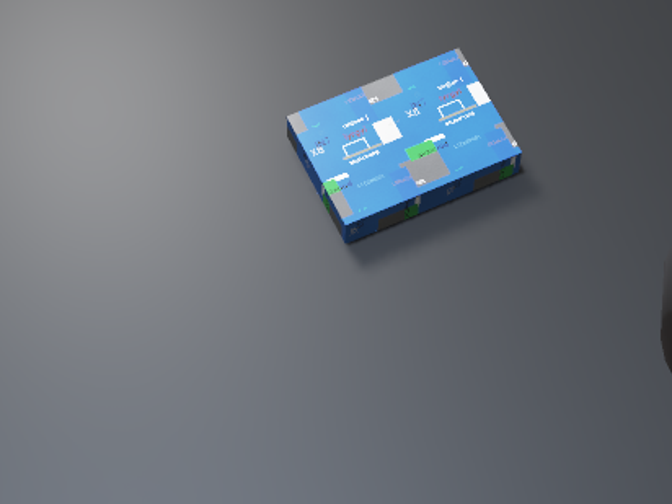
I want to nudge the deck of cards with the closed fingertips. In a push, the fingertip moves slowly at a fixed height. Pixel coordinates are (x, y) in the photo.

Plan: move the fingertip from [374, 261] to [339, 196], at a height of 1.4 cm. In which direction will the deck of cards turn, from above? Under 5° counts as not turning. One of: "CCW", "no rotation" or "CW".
CW
